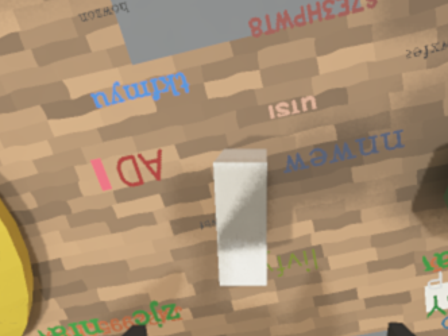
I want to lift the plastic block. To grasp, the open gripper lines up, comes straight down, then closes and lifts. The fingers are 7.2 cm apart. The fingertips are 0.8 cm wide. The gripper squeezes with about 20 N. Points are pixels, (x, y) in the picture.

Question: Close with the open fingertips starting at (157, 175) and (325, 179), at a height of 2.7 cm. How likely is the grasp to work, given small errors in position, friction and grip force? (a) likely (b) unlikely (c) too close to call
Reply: a
